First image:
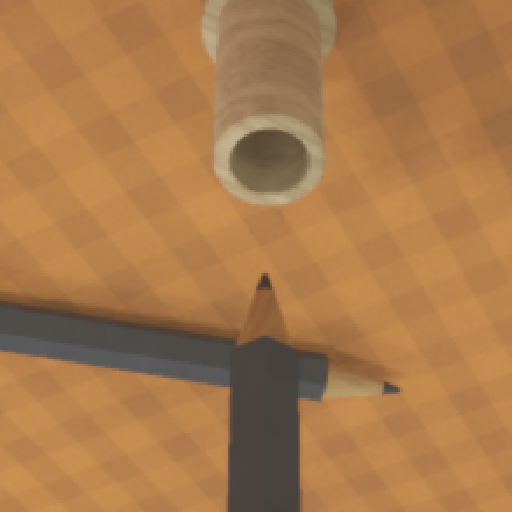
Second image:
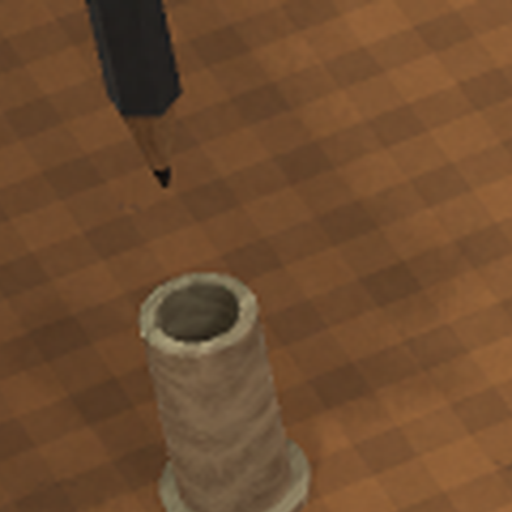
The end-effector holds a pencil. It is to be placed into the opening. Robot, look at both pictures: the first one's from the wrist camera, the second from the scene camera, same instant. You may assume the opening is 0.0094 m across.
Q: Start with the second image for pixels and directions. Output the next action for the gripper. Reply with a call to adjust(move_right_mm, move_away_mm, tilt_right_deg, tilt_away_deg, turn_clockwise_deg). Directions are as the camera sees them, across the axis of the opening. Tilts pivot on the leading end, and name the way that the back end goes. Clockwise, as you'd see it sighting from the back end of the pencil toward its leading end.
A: adjust(0.4, 0.5, 0, 0, 0)
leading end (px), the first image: (264, 275)
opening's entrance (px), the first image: (269, 163)
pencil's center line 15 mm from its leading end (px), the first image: (264, 376)
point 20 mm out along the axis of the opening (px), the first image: (270, 281)
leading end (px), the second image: (165, 185)
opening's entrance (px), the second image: (197, 311)
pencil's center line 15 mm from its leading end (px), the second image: (142, 81)
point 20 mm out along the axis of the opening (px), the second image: (167, 177)
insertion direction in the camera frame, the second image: [0.02, 0.63, 0.77]
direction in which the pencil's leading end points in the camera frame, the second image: [0.02, 0.63, 0.78]
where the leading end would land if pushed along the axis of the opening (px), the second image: (194, 315)
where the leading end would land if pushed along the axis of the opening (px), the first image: (264, 161)
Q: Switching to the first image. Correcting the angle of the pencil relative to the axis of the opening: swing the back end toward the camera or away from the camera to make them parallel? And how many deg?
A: 0°
